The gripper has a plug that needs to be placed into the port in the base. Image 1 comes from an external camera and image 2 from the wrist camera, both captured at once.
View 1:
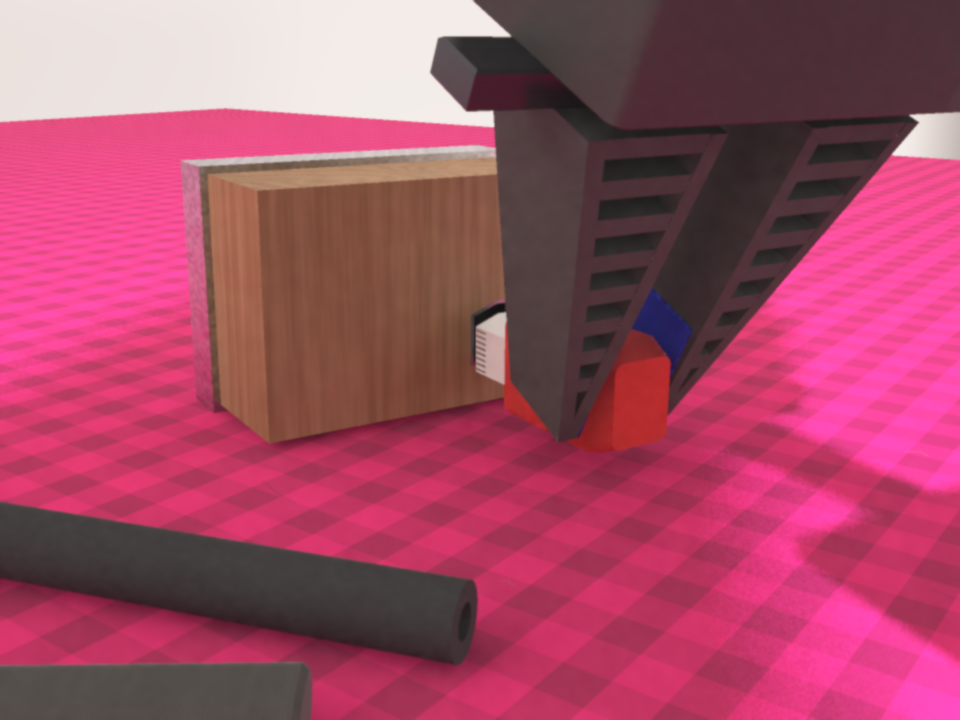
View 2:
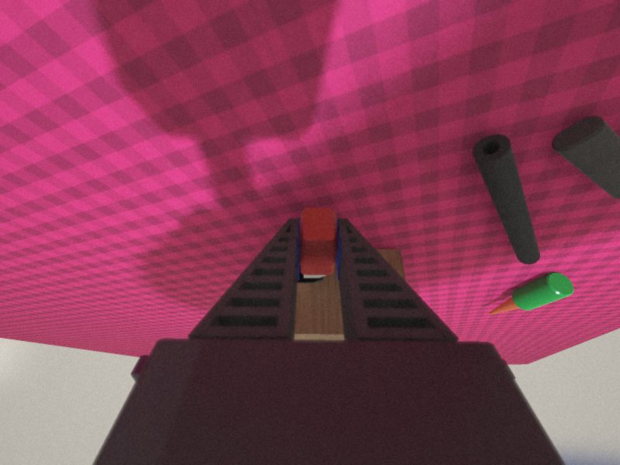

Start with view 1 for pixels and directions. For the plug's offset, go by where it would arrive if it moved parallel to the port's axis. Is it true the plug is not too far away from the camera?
Yes
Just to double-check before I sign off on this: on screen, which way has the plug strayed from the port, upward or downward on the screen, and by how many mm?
Downward, 1.7 mm
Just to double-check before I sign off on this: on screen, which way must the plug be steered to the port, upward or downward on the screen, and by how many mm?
Upward, 1.7 mm
